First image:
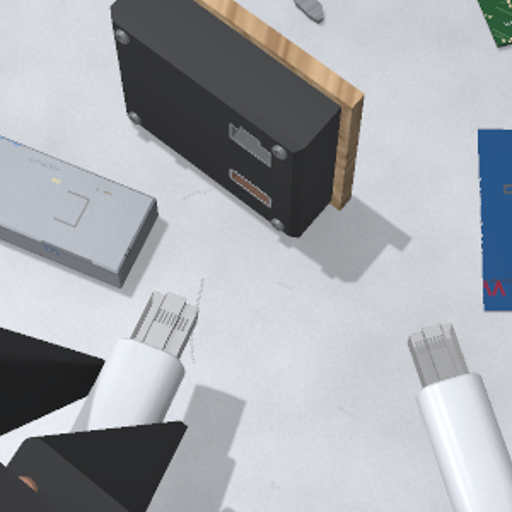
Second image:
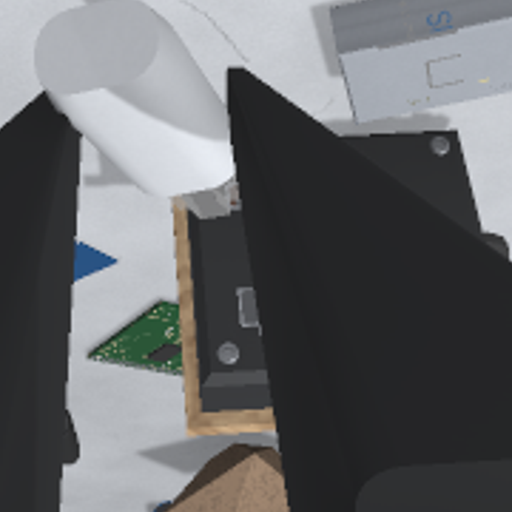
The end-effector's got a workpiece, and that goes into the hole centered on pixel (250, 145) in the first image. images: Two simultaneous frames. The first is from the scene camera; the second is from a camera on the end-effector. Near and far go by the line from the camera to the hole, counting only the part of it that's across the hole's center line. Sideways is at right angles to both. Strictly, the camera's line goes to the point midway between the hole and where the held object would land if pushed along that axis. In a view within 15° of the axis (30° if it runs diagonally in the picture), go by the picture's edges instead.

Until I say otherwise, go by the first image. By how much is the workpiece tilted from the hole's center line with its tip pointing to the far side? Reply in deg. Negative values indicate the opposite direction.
15
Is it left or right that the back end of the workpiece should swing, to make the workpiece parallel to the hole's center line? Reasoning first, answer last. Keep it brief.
Tip at [175, 305]
30 mm back along its center line: [124, 411]
If it were straight, that would be at [91, 400]
The difference has a component of 31.1 px right
At about 4.37 px/mm, that's 31.1 / 4.37 = 7.1 mm
Its back end leans asin(7.1 / 30) = 14° that way, so its tip points left
Answer: left
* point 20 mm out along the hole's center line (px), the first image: [197, 202]
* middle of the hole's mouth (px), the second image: [272, 305]
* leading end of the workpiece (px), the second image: [212, 185]
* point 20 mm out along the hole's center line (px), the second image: [279, 258]
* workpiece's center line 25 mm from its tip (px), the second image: [165, 129]
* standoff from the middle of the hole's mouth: 43.0 mm
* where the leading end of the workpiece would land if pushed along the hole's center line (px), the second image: [208, 298]
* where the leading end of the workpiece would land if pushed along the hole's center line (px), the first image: [289, 178]
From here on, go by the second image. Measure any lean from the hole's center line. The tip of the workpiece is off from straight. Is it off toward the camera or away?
away
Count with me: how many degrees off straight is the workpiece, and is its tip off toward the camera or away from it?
14 degrees, away from the camera.
